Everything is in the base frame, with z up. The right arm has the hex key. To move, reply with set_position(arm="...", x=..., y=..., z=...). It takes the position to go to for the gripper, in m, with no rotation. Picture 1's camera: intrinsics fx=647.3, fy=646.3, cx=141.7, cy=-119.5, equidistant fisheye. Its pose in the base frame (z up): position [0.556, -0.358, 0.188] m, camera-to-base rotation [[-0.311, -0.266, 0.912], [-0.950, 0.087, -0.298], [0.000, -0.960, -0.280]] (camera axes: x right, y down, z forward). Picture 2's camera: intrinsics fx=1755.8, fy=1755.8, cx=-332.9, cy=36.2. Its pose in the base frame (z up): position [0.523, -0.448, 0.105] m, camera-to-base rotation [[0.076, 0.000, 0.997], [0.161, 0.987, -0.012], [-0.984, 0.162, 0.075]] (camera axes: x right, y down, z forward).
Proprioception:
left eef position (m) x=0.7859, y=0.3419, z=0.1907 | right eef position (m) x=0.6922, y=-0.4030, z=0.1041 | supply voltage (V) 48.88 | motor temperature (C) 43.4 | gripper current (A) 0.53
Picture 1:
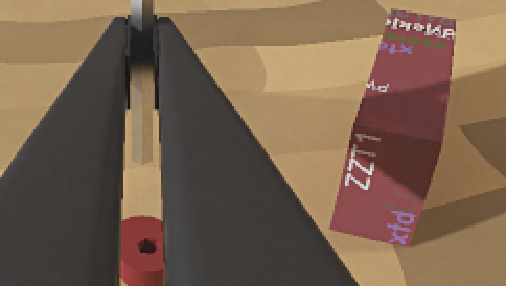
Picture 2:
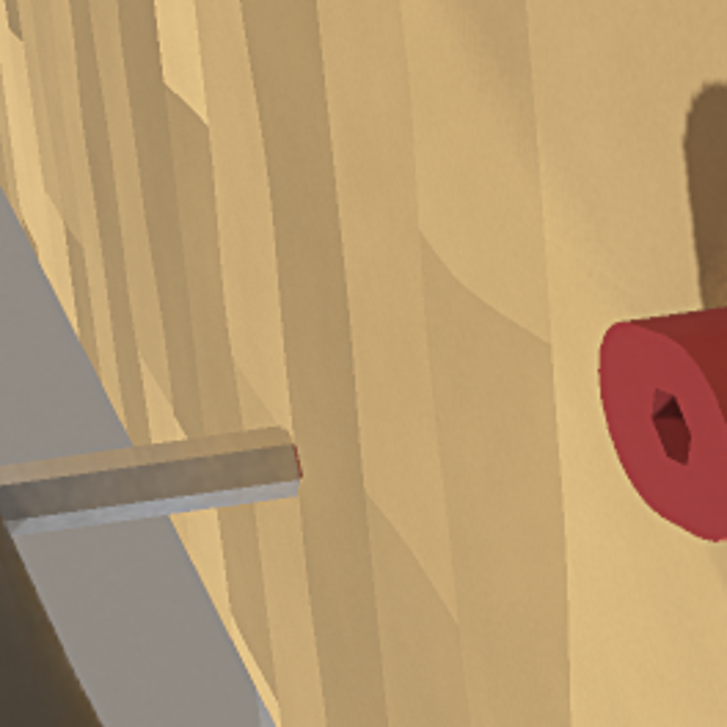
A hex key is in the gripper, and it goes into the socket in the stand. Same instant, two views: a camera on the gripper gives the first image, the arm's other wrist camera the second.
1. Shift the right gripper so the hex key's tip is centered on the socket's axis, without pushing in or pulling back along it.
set_position(arm="right", x=0.6860, y=-0.4030, z=0.1041)
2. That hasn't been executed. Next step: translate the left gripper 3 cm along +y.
set_position(arm="left", x=0.7859, y=0.3719, z=0.1907)
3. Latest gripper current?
0.53 A
